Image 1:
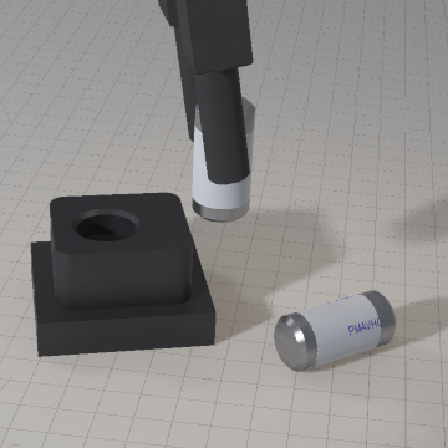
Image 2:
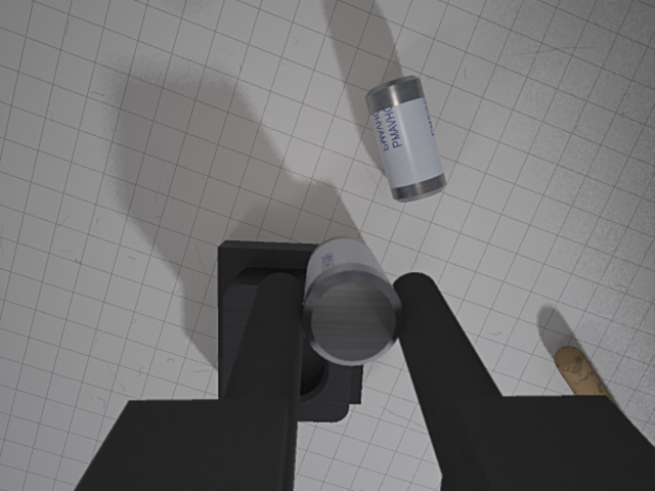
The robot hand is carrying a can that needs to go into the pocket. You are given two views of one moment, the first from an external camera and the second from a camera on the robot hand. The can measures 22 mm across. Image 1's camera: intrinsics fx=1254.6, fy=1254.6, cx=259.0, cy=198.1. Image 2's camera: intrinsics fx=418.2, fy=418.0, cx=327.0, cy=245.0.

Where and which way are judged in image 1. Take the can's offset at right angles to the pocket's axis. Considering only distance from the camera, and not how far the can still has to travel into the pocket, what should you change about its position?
Move it farther from the camera
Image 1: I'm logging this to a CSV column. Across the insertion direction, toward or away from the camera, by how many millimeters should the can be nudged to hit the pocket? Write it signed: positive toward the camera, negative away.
-9.0
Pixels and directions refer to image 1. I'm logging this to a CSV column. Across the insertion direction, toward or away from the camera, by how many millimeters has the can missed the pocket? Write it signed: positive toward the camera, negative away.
9.0
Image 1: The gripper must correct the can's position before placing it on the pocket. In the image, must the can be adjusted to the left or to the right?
To the left
